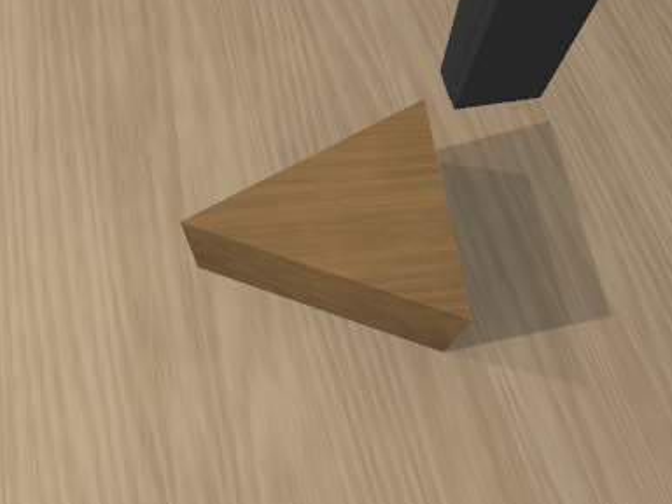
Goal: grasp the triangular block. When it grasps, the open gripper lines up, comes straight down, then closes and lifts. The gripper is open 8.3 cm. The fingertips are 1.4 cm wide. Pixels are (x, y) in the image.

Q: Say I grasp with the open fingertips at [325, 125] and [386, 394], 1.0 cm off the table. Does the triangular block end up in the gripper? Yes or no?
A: Yes
